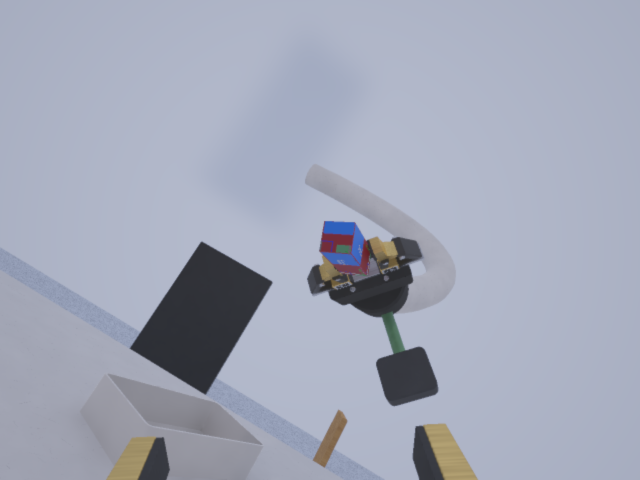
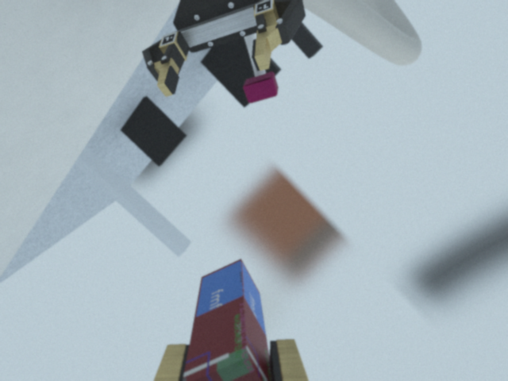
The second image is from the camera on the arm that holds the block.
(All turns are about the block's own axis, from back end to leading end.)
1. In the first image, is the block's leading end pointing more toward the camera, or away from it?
Toward
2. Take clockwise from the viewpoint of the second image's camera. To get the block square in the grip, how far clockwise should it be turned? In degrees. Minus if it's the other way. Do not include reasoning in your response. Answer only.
25
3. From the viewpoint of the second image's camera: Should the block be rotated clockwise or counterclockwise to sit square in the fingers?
Clockwise
